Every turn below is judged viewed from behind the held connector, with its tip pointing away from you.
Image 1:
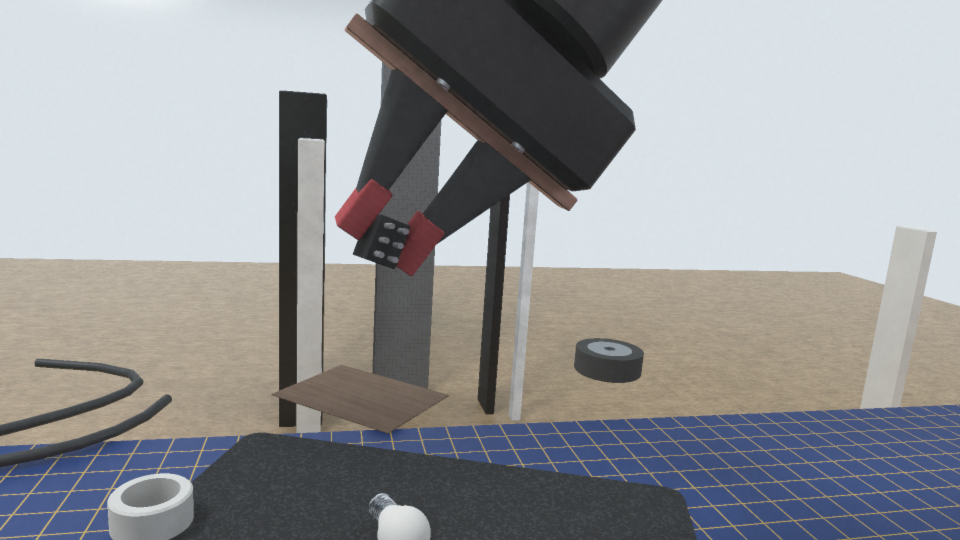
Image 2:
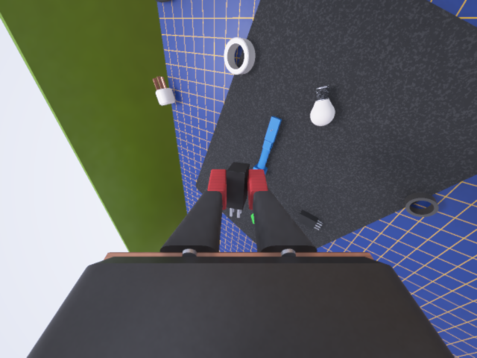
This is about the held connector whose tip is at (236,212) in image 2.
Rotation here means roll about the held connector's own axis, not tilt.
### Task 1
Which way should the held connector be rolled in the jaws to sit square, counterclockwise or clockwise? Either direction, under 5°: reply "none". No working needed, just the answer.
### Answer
Counterclockwise
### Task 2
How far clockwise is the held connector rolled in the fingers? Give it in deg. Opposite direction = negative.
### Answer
14
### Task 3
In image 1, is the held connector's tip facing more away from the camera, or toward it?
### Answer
Toward
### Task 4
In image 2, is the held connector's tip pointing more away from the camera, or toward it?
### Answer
Away
